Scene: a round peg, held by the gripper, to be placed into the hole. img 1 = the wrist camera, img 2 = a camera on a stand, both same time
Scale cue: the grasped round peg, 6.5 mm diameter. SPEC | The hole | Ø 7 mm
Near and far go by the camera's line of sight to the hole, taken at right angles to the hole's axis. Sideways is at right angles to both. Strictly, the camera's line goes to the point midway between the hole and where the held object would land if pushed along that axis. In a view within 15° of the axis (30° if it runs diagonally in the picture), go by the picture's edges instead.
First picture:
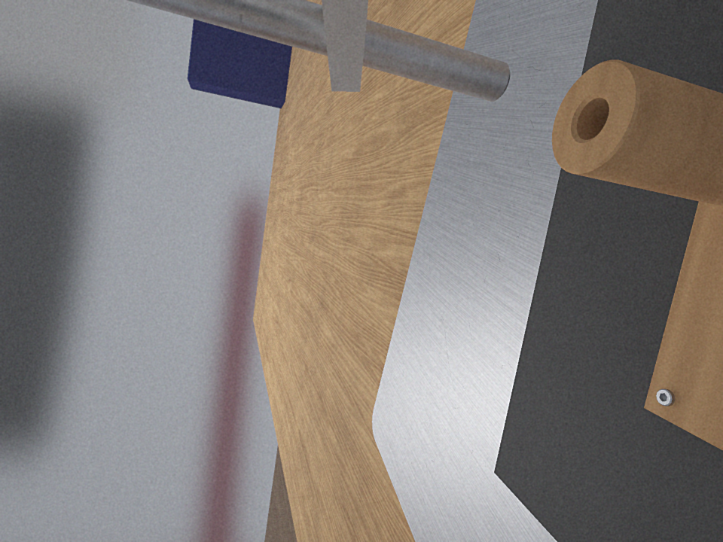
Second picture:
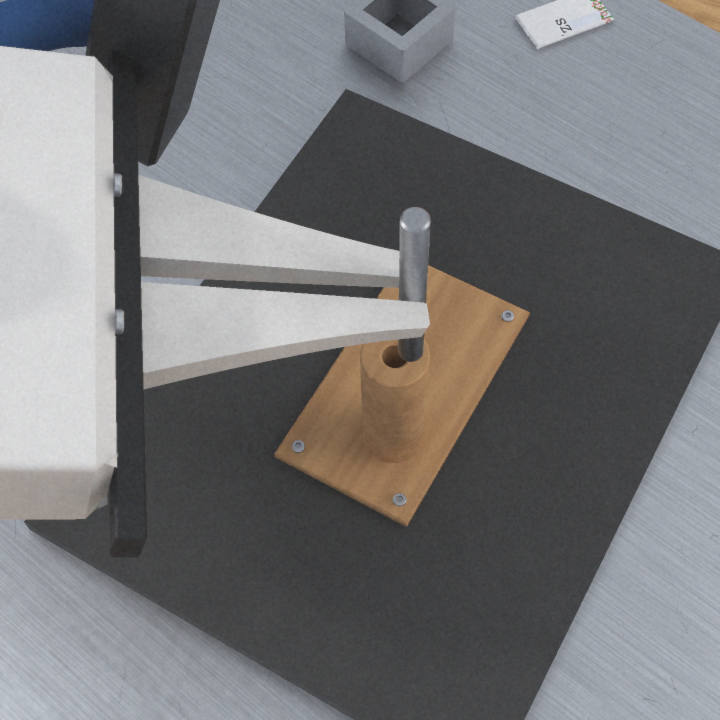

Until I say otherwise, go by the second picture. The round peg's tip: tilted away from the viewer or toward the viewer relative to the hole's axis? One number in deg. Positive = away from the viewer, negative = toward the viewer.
1
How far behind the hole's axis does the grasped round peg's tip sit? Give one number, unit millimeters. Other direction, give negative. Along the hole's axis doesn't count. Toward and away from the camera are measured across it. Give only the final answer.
-6.4
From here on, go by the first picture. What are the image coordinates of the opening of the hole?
[589, 118]
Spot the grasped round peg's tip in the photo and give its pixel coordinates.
[500, 83]
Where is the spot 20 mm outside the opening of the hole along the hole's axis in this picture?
[487, 91]
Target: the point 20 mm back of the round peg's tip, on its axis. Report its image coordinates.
[393, 51]
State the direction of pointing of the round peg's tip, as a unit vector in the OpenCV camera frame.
[0.95, 0.13, 0.30]
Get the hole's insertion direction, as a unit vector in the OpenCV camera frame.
[0.95, 0.11, 0.30]
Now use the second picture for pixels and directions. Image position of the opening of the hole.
[394, 355]
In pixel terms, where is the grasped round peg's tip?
[410, 351]
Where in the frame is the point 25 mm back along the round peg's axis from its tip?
[412, 301]
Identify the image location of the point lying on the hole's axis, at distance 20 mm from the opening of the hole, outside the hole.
[395, 317]
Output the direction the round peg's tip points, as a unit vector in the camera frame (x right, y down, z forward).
[0.02, 0.46, 0.89]
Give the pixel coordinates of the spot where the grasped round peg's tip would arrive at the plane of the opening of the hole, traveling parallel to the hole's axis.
[409, 377]
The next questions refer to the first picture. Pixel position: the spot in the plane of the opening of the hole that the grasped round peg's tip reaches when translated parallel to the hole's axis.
[567, 101]
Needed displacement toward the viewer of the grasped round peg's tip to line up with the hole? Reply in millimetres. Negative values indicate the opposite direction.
7.4
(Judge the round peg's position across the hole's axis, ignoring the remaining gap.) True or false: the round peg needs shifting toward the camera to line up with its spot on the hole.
True
